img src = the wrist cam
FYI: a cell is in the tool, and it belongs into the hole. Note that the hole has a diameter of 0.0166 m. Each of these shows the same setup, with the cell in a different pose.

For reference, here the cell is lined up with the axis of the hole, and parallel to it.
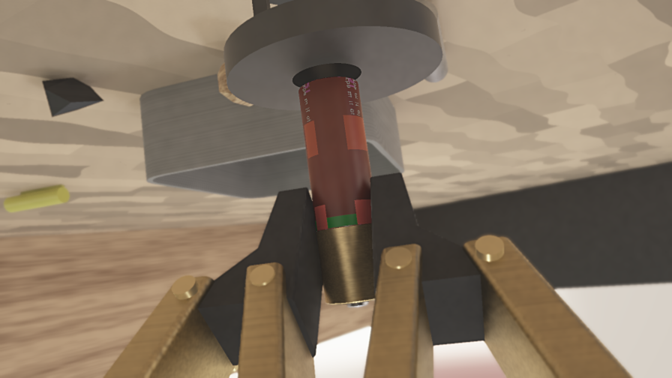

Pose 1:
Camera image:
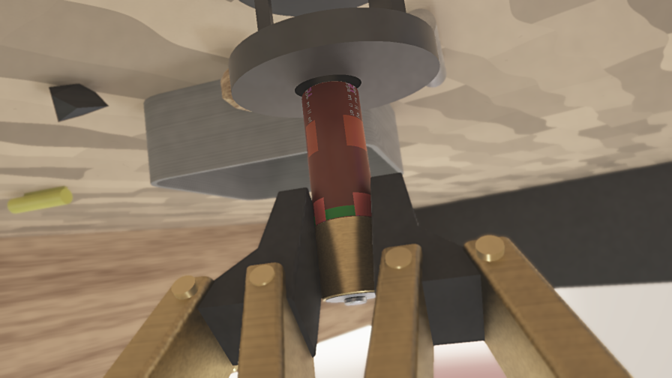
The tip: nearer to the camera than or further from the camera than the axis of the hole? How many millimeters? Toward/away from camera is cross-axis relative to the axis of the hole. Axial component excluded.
2.0 mm further

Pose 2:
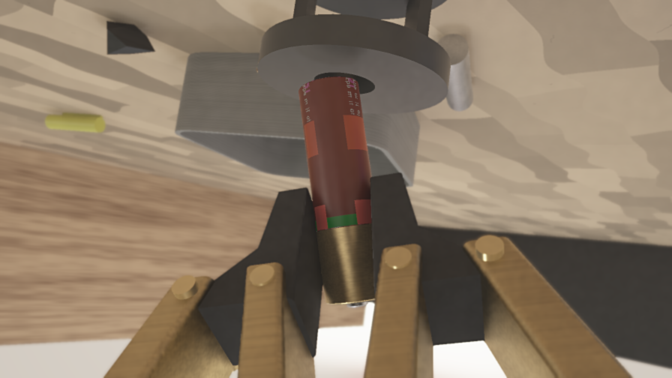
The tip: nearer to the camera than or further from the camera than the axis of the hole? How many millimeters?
14.6 mm nearer

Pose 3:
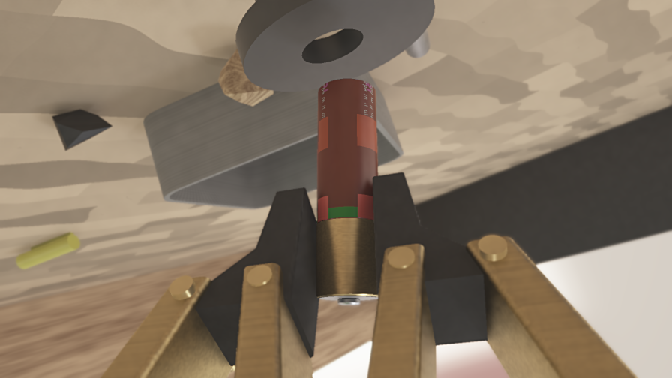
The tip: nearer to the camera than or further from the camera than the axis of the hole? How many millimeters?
2.6 mm nearer

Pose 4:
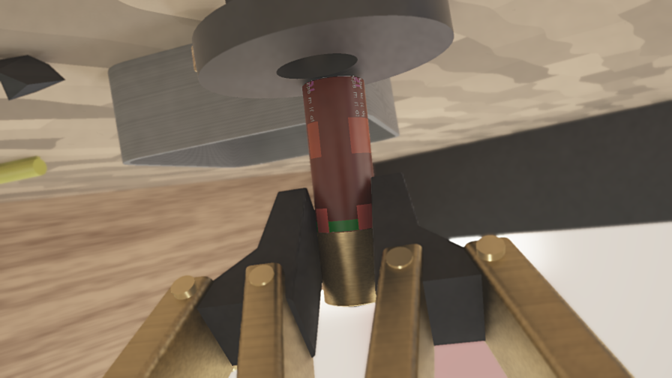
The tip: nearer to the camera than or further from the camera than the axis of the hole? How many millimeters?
13.8 mm further

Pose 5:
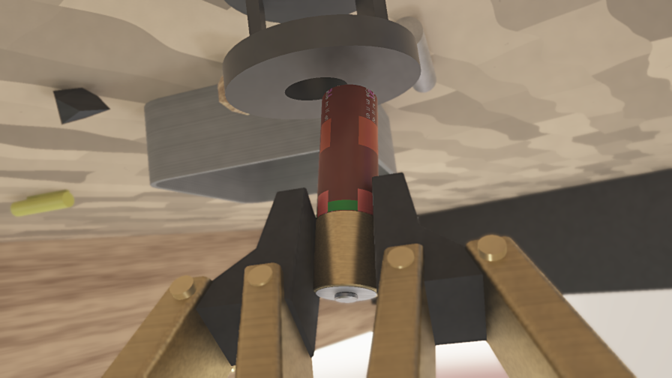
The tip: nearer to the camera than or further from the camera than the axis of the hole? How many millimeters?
1.6 mm nearer

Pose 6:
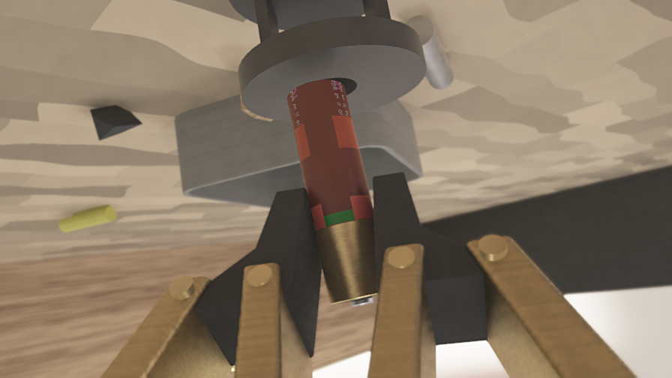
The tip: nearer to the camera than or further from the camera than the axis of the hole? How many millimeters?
14.5 mm nearer

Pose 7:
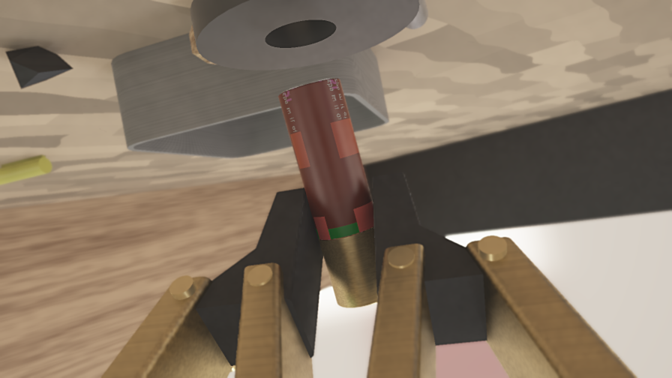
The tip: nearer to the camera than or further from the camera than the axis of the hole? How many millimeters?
2.5 mm nearer
